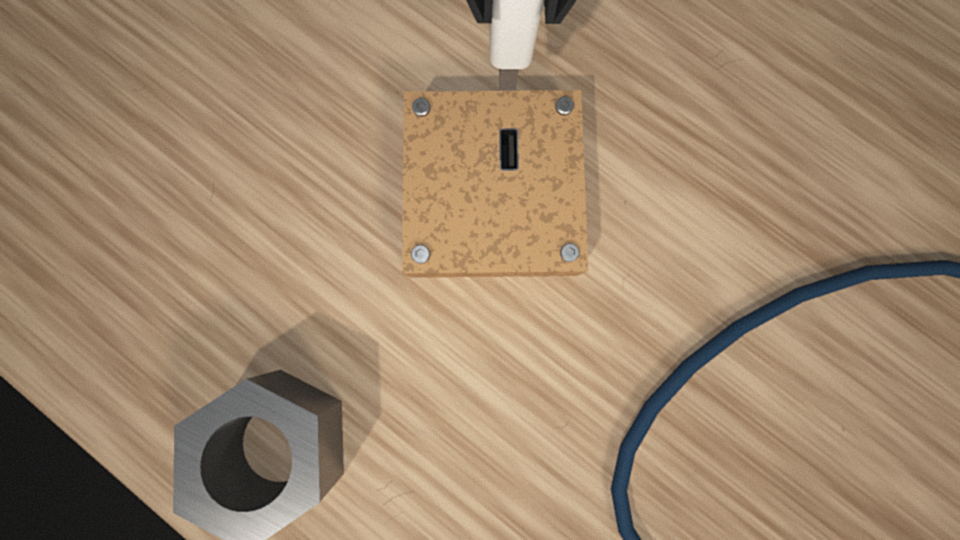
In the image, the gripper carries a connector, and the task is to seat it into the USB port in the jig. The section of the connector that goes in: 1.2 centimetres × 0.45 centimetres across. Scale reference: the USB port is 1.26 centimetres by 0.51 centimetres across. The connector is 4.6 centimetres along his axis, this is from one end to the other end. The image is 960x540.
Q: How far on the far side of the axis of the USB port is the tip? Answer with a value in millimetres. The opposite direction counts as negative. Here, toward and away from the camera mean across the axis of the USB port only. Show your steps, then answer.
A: Tip at (507, 69), USB port at (508, 149)
Gap along the axis ≈ 16.9 mm
Pushed straight in, it lands at (503, 101)
Its miss has a component of 46.8 px away from the camera
Scale that way ≈ 3.11 px/mm
Offset = 46.8 / 3.11 = 15.0 mm
Answer: 15.0
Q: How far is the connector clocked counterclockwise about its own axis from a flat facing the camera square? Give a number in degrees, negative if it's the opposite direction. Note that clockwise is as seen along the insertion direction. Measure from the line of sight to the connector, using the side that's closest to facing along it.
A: 6
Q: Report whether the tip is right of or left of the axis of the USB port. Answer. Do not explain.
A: Left
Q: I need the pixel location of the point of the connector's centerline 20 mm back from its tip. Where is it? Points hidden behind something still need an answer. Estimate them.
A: (513, 16)
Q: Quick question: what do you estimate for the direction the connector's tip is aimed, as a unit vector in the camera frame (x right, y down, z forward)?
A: [0.00, 0.11, 0.99]
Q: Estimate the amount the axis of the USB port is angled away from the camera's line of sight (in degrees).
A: 23 degrees
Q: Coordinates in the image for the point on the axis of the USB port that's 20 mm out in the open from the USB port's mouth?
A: (514, 118)
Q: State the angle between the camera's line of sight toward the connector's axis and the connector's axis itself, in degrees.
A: 32 degrees
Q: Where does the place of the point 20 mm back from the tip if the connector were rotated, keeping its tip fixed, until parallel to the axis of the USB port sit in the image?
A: (513, 16)
